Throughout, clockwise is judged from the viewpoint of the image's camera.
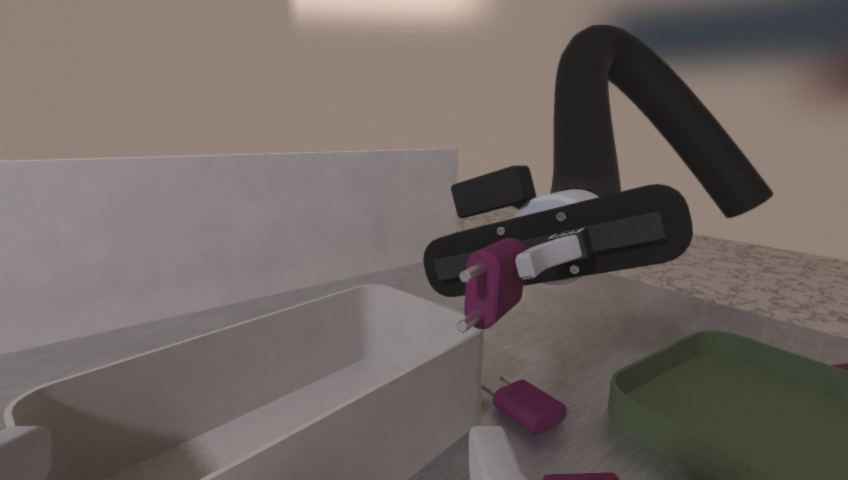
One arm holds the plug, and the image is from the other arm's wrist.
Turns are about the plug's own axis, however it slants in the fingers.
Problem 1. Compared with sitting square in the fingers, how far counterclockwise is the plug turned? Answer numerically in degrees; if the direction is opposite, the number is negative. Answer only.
-19
